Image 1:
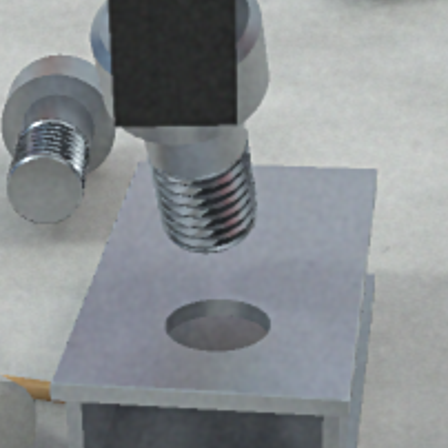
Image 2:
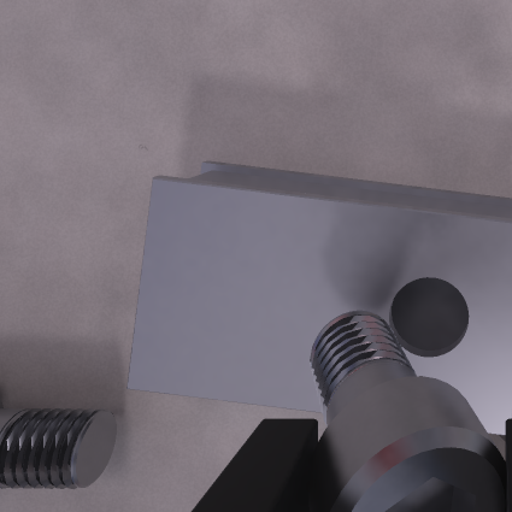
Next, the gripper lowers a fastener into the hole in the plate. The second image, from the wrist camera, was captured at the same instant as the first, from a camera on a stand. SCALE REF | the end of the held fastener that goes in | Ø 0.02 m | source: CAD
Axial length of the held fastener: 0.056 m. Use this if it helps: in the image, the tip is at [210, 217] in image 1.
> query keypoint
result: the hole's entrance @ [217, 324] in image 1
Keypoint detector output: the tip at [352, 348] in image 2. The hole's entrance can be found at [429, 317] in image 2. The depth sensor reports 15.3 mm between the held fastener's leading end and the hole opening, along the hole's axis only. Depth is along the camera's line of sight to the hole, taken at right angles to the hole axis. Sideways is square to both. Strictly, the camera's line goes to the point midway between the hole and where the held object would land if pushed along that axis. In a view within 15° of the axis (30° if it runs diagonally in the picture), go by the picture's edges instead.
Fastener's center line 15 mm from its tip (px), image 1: [201, 168]
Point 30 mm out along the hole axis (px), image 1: [214, 186]
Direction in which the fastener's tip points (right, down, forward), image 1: [0.15, 0.62, 0.77]
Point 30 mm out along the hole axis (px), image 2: [414, 373]
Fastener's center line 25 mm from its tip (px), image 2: [377, 412]
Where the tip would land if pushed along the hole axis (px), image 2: [365, 322]
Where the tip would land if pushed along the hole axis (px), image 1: [211, 284]

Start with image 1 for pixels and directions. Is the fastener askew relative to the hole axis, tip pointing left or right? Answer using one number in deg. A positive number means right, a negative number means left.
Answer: 6

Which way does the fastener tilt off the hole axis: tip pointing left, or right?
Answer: Right

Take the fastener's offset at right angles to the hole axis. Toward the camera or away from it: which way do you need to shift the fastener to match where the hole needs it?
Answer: Toward

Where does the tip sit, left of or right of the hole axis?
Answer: Left

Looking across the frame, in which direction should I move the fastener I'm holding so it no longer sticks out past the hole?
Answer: To the right.

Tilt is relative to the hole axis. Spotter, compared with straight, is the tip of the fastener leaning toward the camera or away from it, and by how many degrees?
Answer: Away from the camera, 24°

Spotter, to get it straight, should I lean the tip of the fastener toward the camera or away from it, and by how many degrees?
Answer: Toward the camera, 24°

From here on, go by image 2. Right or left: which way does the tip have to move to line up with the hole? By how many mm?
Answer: 15.1 mm right

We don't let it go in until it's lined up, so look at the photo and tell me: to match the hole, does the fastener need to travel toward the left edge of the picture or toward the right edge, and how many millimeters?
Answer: Toward the right edge, 15.1 mm
